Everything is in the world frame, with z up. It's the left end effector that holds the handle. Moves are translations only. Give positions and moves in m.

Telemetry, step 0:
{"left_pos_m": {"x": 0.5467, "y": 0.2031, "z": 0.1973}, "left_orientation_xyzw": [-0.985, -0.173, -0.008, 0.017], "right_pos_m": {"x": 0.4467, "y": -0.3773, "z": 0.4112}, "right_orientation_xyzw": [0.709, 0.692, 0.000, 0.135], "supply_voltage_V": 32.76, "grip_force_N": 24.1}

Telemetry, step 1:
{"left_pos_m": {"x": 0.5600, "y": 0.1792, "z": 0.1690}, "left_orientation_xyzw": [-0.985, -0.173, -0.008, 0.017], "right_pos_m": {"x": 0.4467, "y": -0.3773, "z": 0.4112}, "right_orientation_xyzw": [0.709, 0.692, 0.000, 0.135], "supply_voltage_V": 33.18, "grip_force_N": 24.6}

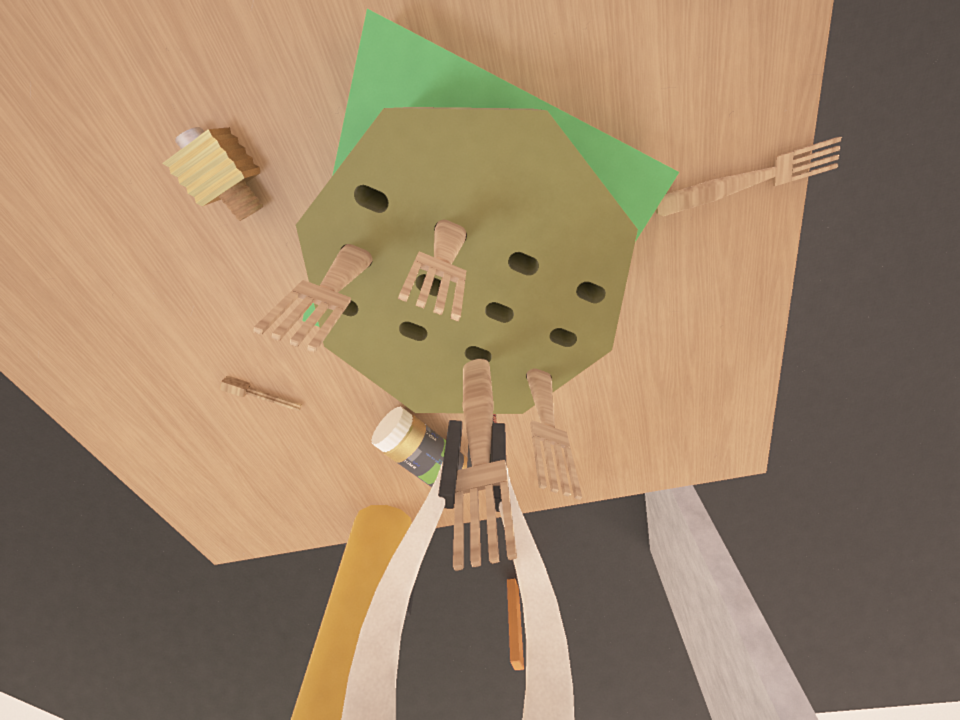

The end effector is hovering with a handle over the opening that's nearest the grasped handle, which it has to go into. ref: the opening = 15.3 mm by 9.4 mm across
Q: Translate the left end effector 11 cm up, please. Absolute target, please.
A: {"x": 0.5600, "y": 0.1792, "z": 0.2790}

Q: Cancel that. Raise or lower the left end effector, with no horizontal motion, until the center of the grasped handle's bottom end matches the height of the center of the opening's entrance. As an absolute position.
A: {"x": 0.5600, "y": 0.1792, "z": 0.1636}
